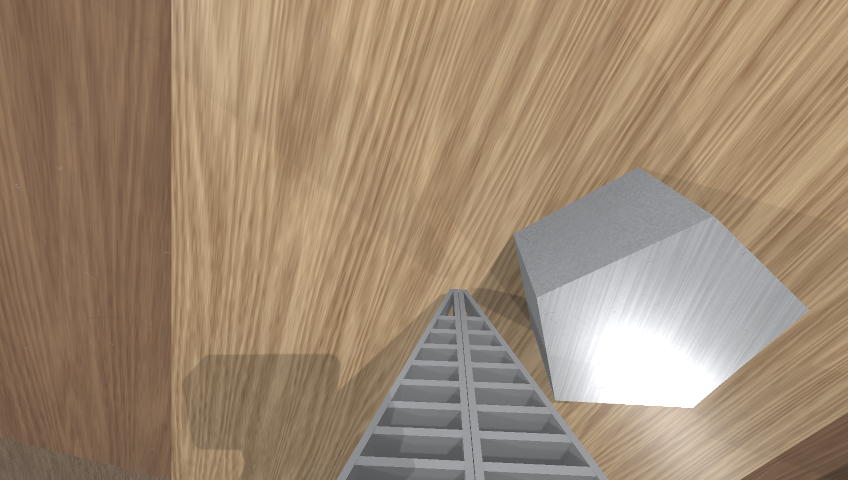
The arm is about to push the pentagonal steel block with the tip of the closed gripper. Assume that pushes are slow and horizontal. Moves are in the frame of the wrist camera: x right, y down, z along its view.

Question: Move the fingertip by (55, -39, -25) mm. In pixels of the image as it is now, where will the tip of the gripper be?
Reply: (611, 201)

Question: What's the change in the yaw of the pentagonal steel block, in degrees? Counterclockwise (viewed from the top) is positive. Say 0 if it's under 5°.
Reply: -50

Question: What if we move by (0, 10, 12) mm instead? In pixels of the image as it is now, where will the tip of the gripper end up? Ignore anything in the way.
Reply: (455, 313)

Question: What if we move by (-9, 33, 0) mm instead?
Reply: (437, 369)
